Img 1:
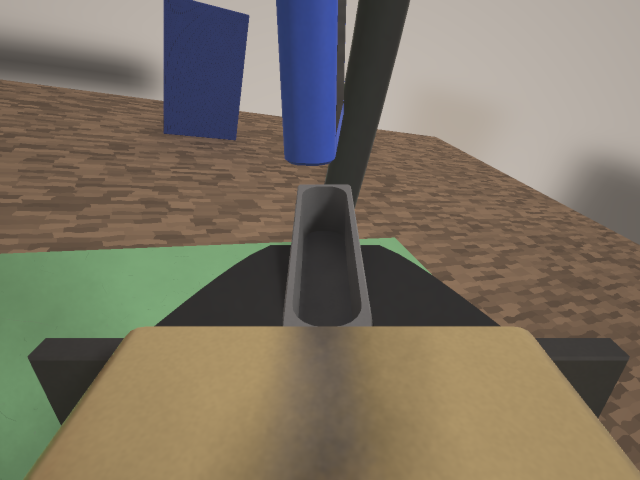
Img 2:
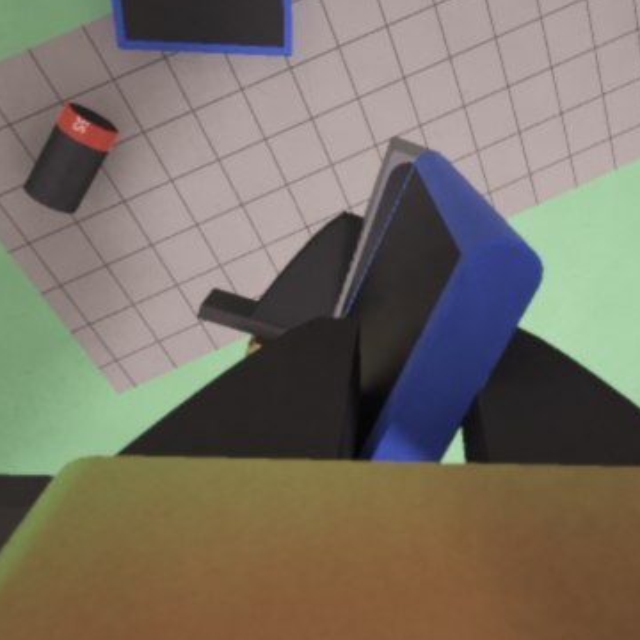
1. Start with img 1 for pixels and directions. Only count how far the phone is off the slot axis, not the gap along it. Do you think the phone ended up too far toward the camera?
No
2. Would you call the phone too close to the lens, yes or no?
No
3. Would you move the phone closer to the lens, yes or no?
Yes
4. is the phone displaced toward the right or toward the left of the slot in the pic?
toward the left
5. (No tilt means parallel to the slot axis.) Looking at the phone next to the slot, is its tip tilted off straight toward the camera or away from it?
Its tip is tilted off toward the camera.
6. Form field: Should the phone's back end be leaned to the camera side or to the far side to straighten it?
The back end should be leaned 6° to the camera side.
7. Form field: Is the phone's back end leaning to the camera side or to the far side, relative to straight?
The back end leans 6° to the far side.
